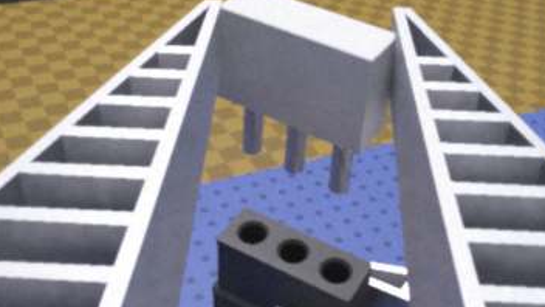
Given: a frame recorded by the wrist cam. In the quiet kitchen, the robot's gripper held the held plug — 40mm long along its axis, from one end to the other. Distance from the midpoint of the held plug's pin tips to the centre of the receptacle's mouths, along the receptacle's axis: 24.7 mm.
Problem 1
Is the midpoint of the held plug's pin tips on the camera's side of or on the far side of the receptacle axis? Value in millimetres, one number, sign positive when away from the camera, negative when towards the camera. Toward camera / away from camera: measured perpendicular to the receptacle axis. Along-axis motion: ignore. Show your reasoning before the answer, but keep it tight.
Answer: Leading end at x=294, y=167, receptacle at x=293, y=251
Gap along the axis ≈ 24.7 mm
Pushed straight in, it lands at x=290, y=243
Its miss has a component of 7.7 px away from the camera
Scale that way ≈ 2.98 px/mm
Offset = 7.7 / 2.98 = 2.6 mm
So: 2.6

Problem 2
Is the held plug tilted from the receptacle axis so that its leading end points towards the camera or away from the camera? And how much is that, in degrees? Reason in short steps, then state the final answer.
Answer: If it were straight, the held plug would be seen about 50° from end-on
It's seen about 51° from end-on
Its tail end leans 51 - 50 = 1° away from the camera, so its leading end points towards the camera
So: 1 degree towards

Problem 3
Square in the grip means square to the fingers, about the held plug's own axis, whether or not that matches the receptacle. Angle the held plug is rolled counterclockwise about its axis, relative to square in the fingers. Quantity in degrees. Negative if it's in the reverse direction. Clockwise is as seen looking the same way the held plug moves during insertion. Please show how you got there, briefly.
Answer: Across its leading end, its midline runs from x=244, y=145 to x=346, y=191
Square in the fingers, that would run from x=234, y=163 to x=353, y=172
So it's rolled about 29° clockwise
So: -29

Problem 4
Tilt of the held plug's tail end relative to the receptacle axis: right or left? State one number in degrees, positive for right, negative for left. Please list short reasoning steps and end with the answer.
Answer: Leading end at x=294, y=167
30 mm back along its center line: x=303, y=58
If it were straight, that would be at x=298, y=60
The difference has a component of 4.4 px right
At about 4.61 px/mm, that's 4.4 / 4.61 = 1.0 mm
Its tail end leans asin(1.0 / 30) = 2° that way, so its leading end points left
So: 2

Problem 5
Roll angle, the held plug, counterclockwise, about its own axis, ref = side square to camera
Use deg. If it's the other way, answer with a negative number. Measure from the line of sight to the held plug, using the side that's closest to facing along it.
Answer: -28

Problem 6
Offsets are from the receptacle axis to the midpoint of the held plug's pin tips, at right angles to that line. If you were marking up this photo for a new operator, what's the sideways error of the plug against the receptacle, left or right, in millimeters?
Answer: Left, 0.7 mm

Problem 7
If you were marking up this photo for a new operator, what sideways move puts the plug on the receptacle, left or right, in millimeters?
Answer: Right, 0.7 mm

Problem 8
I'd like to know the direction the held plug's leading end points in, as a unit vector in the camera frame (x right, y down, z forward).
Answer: [-0.07, 0.87, 0.48]

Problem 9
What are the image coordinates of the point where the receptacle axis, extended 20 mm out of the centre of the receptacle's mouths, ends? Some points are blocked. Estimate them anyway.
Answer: x=296, y=190

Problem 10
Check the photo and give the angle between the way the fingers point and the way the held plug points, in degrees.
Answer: 92

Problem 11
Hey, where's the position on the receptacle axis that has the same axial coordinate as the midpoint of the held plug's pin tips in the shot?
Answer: x=296, y=175
